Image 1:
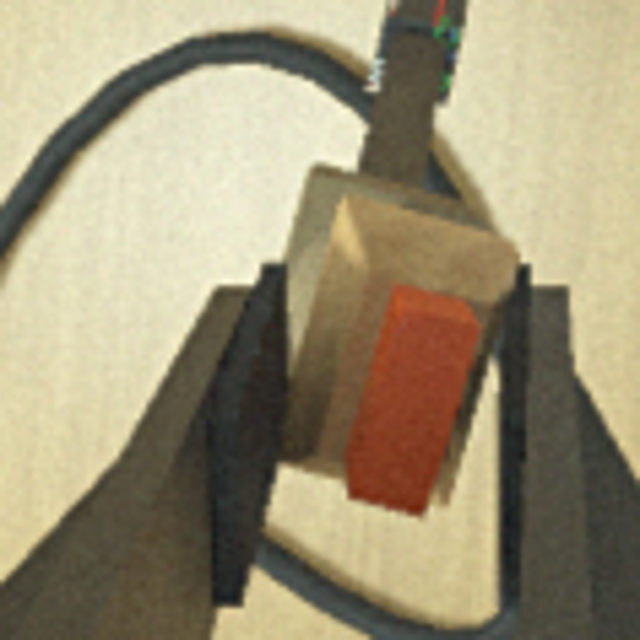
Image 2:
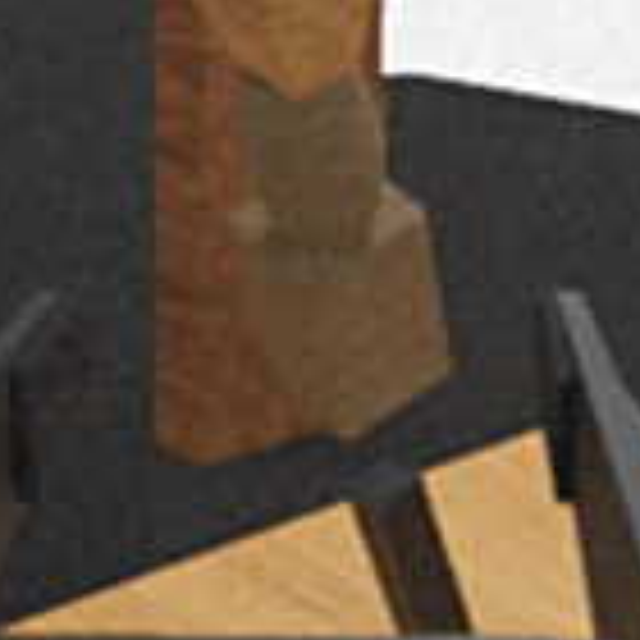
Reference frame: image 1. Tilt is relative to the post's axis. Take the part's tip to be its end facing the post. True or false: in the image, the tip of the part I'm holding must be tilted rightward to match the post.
True
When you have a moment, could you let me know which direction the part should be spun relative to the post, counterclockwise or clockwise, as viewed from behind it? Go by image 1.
Counterclockwise
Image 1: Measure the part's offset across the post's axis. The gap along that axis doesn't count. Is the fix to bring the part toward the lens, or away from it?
Away from the lens, 4.2 mm.
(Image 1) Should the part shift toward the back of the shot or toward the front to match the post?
Toward the back
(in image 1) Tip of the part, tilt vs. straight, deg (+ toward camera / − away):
-16°
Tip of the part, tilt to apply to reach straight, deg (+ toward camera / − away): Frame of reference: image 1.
16°
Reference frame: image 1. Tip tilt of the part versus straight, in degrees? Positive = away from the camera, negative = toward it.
+16°
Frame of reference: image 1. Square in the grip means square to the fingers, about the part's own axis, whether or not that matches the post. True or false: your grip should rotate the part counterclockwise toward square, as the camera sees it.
True
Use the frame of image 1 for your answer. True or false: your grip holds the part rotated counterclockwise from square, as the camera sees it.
False
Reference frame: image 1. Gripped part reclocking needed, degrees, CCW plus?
+16°
